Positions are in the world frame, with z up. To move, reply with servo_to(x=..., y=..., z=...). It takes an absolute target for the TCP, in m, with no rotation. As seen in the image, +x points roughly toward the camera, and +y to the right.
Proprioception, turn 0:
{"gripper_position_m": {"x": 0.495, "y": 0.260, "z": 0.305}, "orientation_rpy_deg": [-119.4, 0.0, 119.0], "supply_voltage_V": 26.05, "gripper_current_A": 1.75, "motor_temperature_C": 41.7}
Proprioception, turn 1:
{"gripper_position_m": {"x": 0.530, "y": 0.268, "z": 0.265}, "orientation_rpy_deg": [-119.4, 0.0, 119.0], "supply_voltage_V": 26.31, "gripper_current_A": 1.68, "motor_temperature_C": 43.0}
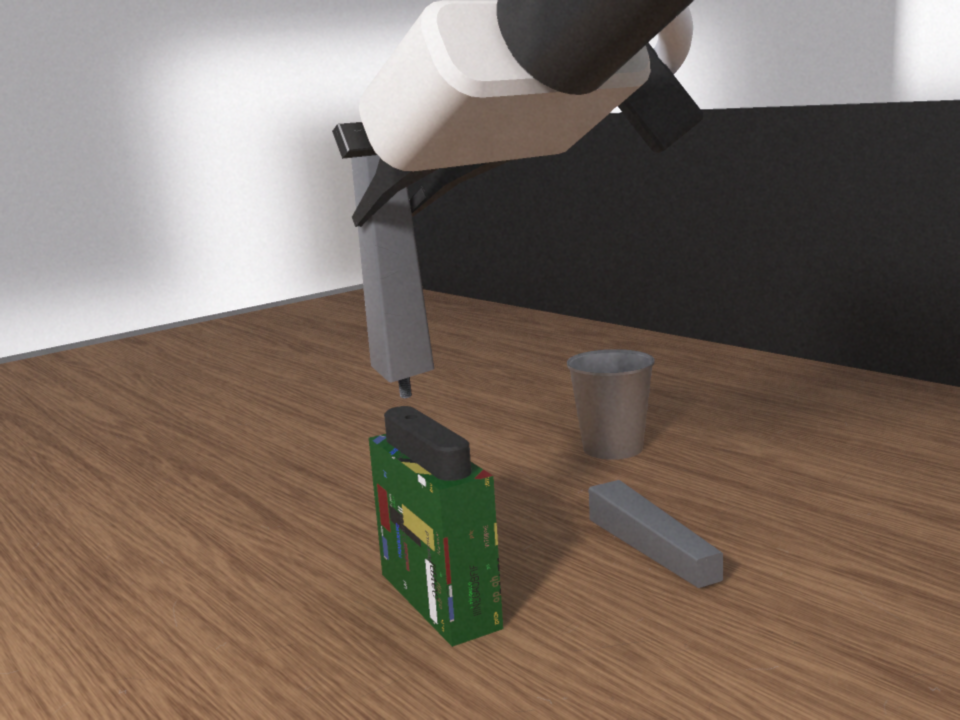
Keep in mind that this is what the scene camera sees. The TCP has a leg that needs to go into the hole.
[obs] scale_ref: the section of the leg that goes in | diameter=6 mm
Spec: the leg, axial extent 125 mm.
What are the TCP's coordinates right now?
{"x": 0.530, "y": 0.268, "z": 0.265}
